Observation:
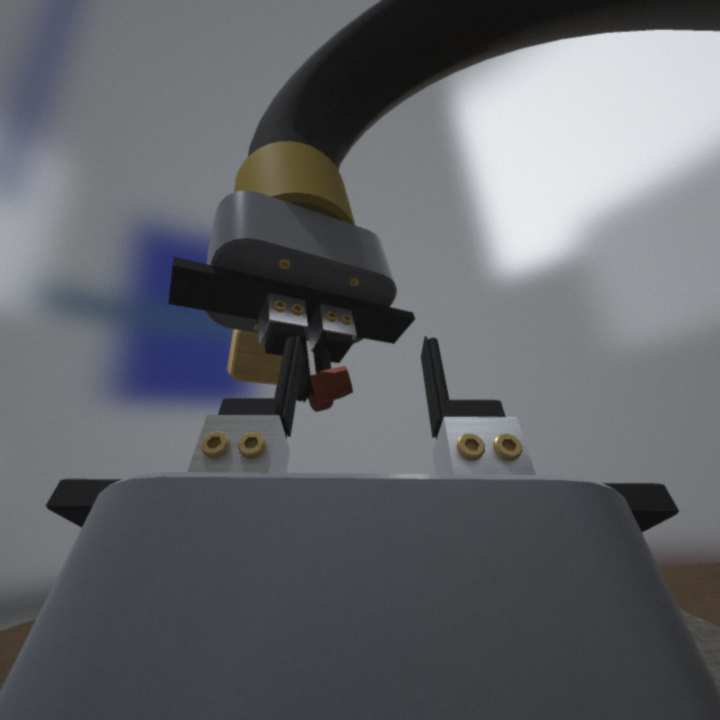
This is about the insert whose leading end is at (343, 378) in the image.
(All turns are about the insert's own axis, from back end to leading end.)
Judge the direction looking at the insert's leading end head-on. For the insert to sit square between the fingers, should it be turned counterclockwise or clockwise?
clockwise
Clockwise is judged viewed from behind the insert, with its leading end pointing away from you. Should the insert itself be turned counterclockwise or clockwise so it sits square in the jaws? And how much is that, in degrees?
counterclockwise, 17°
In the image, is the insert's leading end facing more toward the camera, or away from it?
toward
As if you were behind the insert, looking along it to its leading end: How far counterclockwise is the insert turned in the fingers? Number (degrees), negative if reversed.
-17
